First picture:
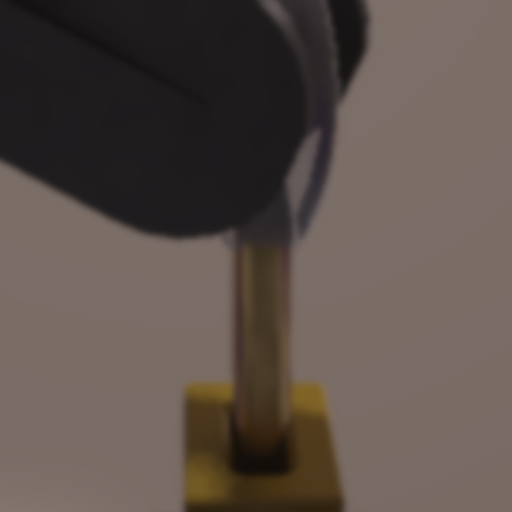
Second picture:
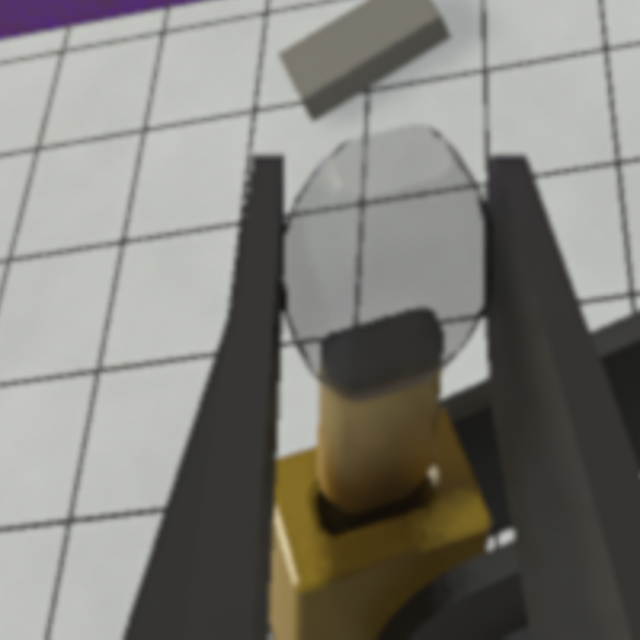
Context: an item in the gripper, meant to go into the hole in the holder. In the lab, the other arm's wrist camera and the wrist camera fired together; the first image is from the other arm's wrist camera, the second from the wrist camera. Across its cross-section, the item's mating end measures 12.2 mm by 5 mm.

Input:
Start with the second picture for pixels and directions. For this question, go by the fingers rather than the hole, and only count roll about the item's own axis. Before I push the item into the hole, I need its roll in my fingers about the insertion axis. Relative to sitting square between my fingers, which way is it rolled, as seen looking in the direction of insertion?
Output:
Counterclockwise
